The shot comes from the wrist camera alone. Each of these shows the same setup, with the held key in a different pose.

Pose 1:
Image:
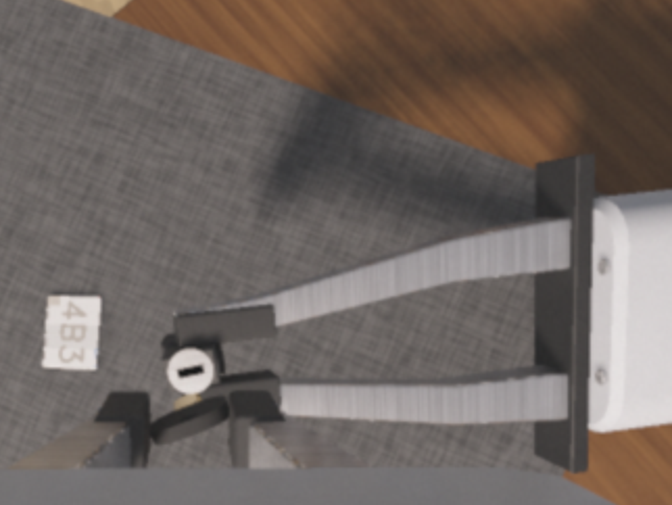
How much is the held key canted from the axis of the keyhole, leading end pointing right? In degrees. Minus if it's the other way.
-2.2

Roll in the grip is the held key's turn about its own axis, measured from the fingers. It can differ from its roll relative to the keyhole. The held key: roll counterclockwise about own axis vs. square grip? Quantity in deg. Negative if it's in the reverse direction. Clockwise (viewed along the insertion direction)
+20.7

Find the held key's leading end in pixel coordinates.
(189,398)

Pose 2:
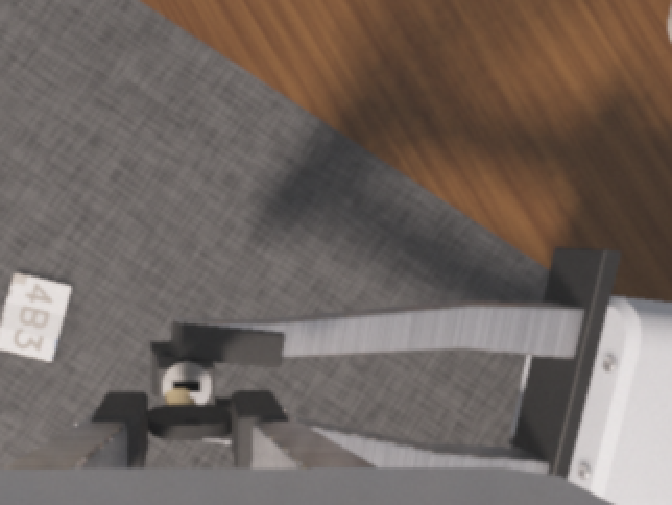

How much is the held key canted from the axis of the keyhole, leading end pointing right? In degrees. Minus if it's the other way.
-3.3

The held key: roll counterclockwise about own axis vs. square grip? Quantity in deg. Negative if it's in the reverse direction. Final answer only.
-0.2

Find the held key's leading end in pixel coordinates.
(177,393)

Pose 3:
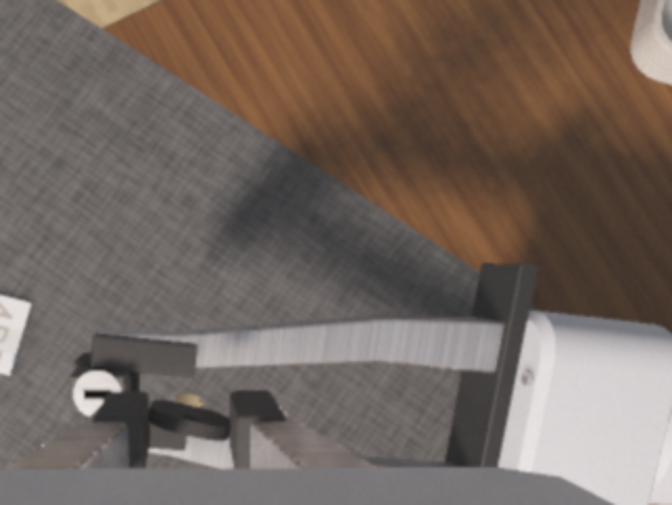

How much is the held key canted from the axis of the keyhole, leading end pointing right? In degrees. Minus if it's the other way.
0.0

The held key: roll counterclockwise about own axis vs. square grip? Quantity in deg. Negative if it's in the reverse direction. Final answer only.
-13.6

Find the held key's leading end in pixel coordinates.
(189,398)
